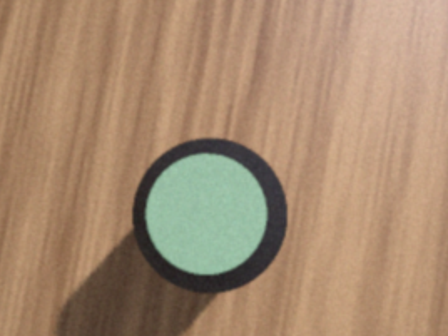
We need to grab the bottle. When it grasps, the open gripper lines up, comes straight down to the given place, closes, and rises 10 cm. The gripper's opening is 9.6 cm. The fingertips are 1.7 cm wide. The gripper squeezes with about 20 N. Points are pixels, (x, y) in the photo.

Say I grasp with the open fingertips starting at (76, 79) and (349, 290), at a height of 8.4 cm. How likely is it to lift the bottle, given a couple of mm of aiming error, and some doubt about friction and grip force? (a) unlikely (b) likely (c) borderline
b
